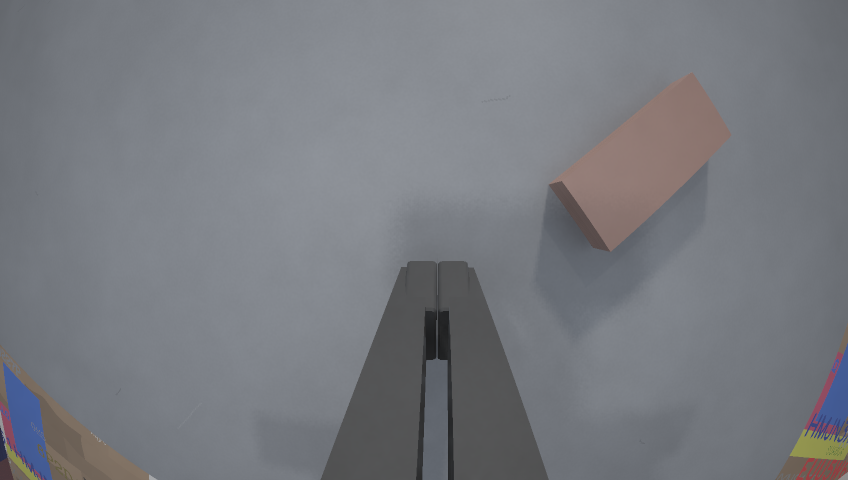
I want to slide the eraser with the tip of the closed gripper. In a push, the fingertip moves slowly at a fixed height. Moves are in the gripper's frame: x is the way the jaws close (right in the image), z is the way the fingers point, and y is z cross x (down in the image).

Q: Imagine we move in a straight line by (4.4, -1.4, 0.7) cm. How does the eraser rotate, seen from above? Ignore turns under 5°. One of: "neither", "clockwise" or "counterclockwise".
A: counterclockwise
